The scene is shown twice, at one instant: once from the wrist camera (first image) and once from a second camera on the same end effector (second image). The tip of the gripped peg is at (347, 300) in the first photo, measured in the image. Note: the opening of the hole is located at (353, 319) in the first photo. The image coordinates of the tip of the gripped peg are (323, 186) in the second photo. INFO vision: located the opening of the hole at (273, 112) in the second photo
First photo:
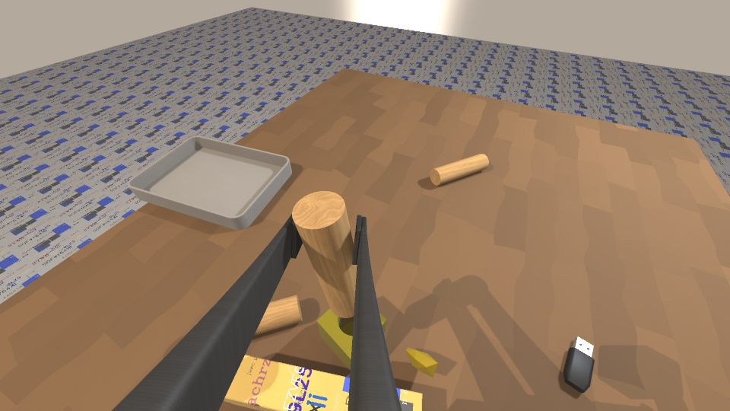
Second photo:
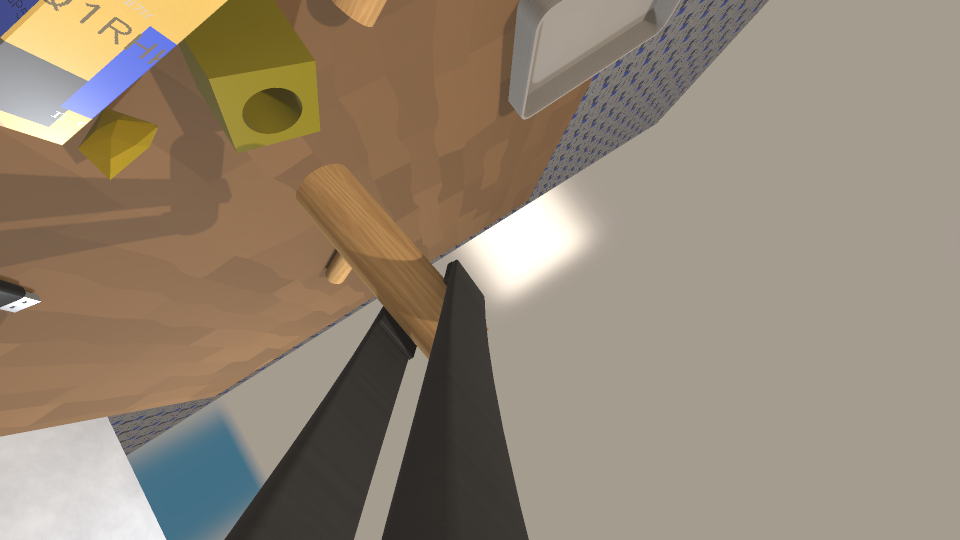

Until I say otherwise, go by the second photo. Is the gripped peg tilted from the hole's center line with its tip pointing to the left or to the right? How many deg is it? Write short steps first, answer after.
Tip at (323, 186)
50 mm back along its center line: (409, 286)
If it were straight, that would be at (394, 297)
The difference has a component of 18.2 px to the right
At about 2.87 px/mm, that's 18.2 / 2.87 = 6.3 mm
Its rear end leans asin(6.3 / 50) = 7° that way, so its tip points to the left
Answer: left, 7°
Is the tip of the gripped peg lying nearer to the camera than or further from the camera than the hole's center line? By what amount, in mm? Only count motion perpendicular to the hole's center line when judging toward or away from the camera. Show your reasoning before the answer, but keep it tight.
The second photo: tip at (323, 186), hole at (273, 112)
The first photo: tip at (347, 300), hole at (353, 319)
Let g be the gap along the axis, d the offset away from the second photo's camera, and s the offset to the right in the second photo
s ≈ 0.7 mm
In the second photo it looks 28.0 mm out along the axis: 0.75 g + 0.67 d = 28.0
In the first photo it looks -3.6 mm across the axis (right is positive): 0.53 d - 0.85 s = -3.6
Solving: g = 42.4 mm, d = -5.7 mm
Answer: nearer, 5.7 mm
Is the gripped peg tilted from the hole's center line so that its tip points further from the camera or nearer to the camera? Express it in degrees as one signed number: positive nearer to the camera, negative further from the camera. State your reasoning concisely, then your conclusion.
If it were straight, the gripped peg would be seen about 59° from end-on
It's seen about 58° from end-on
Its rear end leans 59 - 58 = 1° nearer to the camera, so its tip points further from the camera
Answer: -1
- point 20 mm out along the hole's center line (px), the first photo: (353, 308)
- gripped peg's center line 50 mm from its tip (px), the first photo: (332, 252)
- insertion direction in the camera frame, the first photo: [-0.01, 0.68, 0.73]
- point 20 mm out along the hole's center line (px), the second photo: (298, 150)
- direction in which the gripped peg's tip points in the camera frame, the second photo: [-0.66, -0.74, 0.13]
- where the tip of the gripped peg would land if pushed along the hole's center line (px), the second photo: (269, 101)
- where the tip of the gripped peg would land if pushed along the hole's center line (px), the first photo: (348, 325)
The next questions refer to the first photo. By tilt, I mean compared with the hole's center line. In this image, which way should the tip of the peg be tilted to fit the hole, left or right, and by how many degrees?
Left, 7 degrees
